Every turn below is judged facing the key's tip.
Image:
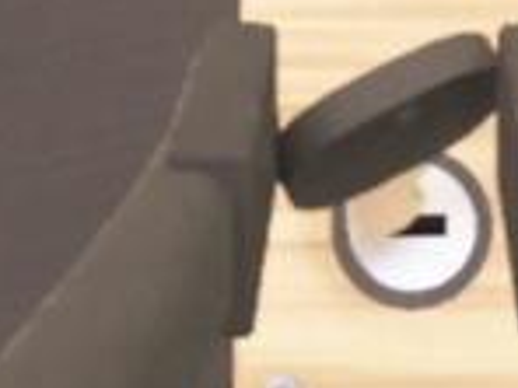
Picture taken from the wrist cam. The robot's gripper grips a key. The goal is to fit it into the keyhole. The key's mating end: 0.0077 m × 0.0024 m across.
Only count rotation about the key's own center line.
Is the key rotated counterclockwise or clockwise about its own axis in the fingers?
Clockwise
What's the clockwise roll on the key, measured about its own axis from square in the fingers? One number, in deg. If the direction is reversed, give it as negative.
28
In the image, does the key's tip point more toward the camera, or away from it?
Away
